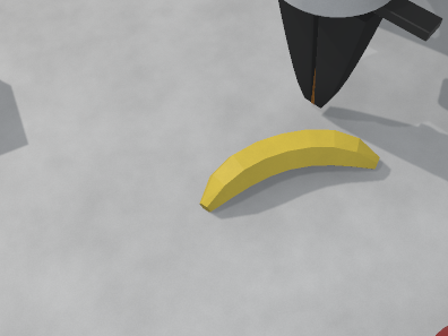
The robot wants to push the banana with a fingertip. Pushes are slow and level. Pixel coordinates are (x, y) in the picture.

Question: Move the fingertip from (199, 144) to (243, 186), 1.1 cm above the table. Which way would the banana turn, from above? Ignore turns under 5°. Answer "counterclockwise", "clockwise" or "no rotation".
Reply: counterclockwise
